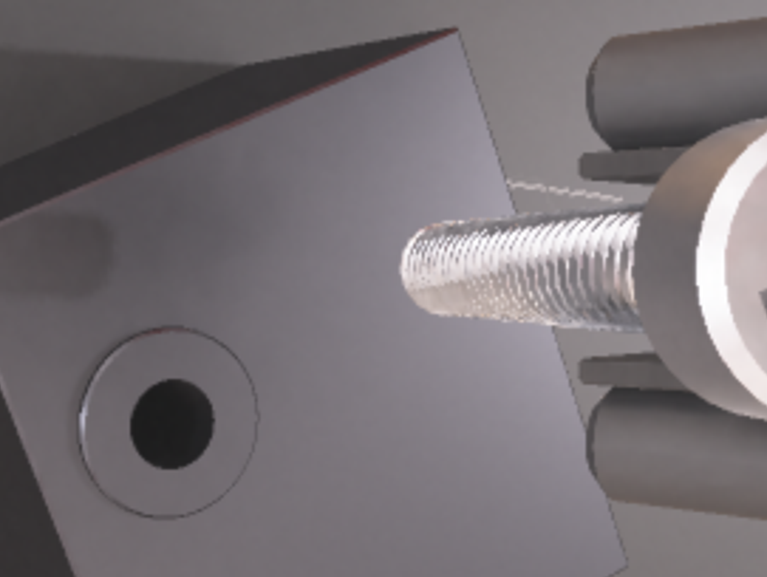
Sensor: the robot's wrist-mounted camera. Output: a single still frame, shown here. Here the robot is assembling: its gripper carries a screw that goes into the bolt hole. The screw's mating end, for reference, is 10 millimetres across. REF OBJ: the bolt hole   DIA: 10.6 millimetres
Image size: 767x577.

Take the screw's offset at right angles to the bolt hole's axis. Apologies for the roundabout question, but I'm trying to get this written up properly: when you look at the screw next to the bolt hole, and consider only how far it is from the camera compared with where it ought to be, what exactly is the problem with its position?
It's too far from the camera

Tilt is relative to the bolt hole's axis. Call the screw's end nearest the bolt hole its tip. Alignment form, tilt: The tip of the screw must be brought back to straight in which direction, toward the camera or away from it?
The tip must be brought back 15° toward the camera.

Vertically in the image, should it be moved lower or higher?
Lower

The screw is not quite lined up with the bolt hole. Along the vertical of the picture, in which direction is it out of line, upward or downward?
Upward

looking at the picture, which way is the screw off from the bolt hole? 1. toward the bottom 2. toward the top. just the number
2
